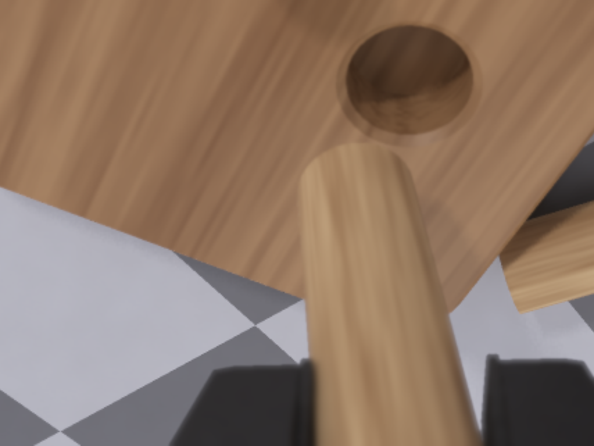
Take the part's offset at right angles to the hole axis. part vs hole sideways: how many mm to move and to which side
5 mm, right

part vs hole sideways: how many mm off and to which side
5 mm, left

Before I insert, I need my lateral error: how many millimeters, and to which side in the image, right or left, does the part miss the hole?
5 mm, left

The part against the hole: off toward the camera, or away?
away

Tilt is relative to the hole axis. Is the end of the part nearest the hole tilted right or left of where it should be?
left

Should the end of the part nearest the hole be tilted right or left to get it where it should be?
right

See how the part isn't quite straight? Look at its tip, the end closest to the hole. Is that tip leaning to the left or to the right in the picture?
Left

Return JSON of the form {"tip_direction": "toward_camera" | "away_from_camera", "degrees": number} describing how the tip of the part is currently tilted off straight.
{"tip_direction": "away_from_camera", "degrees": 3}

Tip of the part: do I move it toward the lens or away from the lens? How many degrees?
Toward the lens, 3°

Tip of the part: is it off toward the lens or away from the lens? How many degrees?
Away from the lens, 3°
